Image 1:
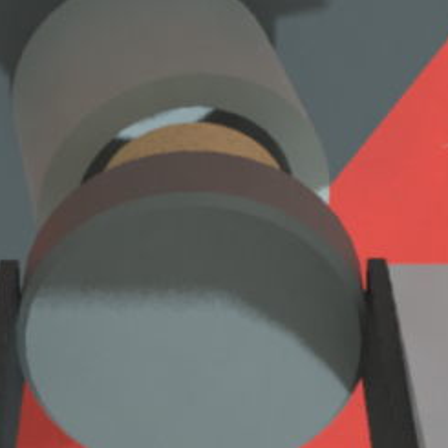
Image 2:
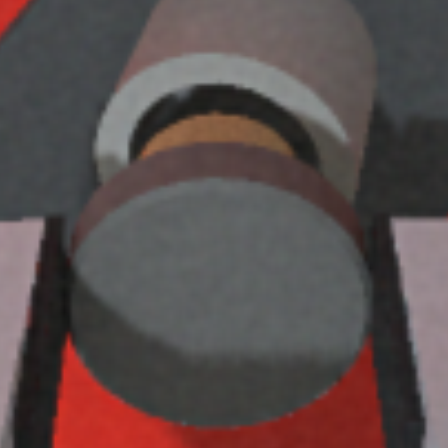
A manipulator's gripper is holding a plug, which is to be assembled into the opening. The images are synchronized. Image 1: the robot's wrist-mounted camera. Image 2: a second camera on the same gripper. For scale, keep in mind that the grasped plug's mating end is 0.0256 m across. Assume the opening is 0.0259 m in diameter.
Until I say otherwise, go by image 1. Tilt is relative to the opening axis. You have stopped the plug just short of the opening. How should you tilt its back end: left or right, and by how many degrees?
Right, 11°
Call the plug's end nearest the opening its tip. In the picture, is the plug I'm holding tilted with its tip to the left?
No
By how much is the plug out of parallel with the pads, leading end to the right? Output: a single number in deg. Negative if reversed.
0
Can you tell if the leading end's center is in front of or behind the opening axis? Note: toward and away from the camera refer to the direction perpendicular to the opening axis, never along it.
in front
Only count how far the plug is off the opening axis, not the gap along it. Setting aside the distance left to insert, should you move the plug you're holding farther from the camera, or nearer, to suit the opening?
Farther
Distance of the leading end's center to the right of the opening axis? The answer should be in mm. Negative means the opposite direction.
0.8
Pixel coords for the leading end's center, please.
(192, 205)
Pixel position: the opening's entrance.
(185, 205)
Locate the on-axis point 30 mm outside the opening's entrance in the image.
(242, 367)
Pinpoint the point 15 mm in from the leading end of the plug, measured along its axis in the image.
(193, 285)
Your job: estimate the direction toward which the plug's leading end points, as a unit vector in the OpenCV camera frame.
[0.00, -0.42, 0.91]
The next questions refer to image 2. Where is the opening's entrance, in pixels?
(224, 168)
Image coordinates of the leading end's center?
(217, 187)
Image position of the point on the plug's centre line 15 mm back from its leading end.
(217, 258)
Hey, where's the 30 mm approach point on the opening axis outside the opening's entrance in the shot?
(174, 318)
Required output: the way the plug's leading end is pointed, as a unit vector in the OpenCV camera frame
[0.00, -0.42, 0.91]
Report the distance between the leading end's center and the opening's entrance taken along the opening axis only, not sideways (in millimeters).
2.3
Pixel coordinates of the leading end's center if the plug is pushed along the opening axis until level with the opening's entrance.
(221, 177)
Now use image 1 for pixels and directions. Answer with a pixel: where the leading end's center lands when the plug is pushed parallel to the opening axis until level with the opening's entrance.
(188, 194)
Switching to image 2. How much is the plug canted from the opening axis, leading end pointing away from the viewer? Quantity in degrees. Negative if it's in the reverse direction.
4
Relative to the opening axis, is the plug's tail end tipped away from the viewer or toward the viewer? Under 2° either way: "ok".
toward
